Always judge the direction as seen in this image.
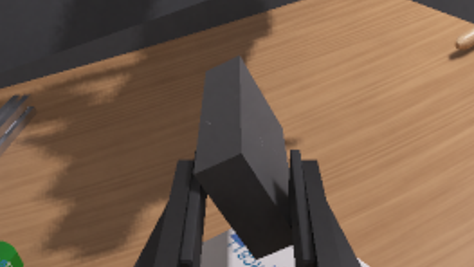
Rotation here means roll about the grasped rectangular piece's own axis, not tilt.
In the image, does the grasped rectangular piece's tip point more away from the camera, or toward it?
away
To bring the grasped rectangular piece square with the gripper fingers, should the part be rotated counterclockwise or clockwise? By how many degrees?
28° clockwise
